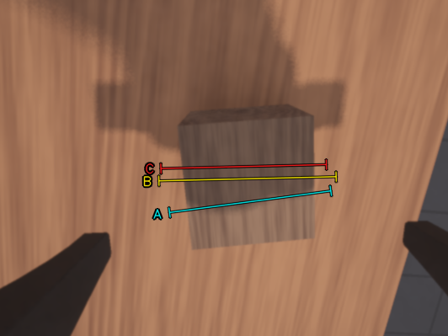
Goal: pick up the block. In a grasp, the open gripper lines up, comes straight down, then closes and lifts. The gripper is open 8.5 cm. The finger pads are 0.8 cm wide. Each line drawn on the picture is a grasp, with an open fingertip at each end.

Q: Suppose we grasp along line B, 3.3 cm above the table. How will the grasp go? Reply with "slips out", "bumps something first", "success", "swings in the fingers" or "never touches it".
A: success
